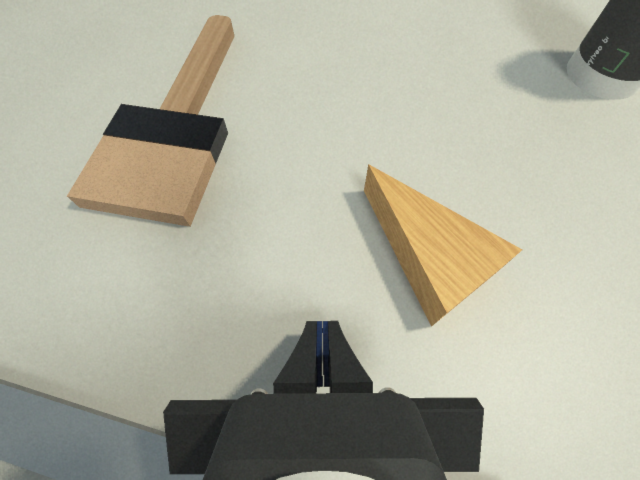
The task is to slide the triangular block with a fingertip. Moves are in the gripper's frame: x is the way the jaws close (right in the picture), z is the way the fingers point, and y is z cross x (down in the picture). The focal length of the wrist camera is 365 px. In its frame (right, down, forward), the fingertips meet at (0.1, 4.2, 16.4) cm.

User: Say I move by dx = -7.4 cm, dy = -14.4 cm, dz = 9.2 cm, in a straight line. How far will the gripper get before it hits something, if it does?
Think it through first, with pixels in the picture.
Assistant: Path of the gripper's tip: (322, 334) to (200, 54)
Height above the table: 1.5 cm to 3.0 cm
Nothing is in the way.
Answer: All the way
